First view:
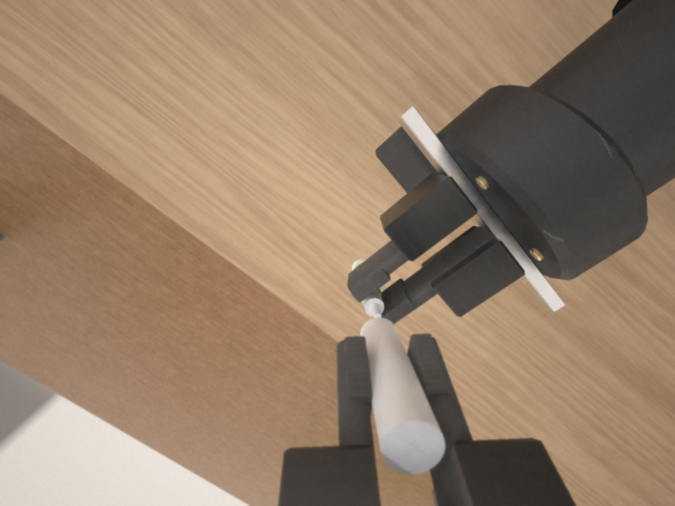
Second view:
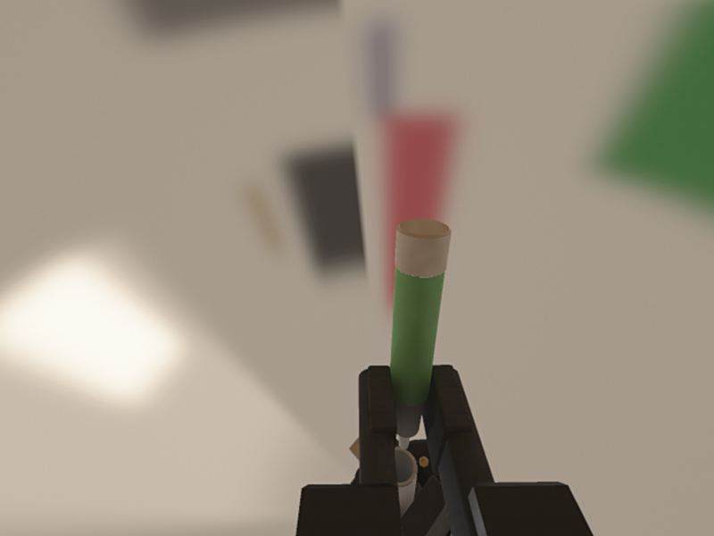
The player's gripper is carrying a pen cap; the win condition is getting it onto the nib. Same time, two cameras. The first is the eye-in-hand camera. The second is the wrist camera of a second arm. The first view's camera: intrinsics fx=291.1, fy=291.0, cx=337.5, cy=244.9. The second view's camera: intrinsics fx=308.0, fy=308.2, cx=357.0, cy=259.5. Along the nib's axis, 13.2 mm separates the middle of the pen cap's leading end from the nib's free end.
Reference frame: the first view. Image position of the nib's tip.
[377, 316]
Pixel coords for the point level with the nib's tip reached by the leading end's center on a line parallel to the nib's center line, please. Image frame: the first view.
[373, 317]
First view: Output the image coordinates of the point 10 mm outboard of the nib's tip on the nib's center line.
[381, 328]
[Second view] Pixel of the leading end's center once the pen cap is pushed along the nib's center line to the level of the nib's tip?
[399, 440]
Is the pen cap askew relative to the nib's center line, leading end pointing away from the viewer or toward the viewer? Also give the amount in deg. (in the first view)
0°
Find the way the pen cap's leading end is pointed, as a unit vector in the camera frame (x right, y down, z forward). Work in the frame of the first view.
[-0.02, -0.21, 0.98]
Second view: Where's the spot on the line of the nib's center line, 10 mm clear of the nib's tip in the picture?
[401, 464]
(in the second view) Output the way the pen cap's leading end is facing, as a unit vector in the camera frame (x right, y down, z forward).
[-0.01, -0.90, -0.44]
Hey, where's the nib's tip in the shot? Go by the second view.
[403, 445]
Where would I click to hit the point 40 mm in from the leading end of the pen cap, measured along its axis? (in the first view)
[405, 424]
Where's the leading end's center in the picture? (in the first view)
[378, 334]
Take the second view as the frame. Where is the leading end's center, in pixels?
[397, 465]
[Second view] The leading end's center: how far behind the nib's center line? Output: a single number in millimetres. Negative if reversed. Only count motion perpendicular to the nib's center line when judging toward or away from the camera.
1
